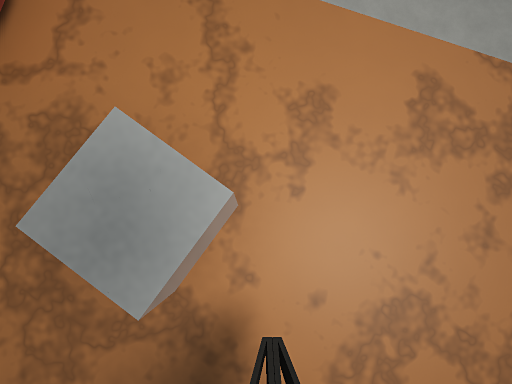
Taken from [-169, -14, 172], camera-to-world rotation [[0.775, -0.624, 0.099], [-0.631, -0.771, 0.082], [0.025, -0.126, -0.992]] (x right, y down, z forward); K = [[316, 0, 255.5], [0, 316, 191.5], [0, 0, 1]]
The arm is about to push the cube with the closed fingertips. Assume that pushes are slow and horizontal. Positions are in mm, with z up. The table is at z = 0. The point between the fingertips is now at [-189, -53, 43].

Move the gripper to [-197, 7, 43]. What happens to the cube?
It slides along with almost no turn.
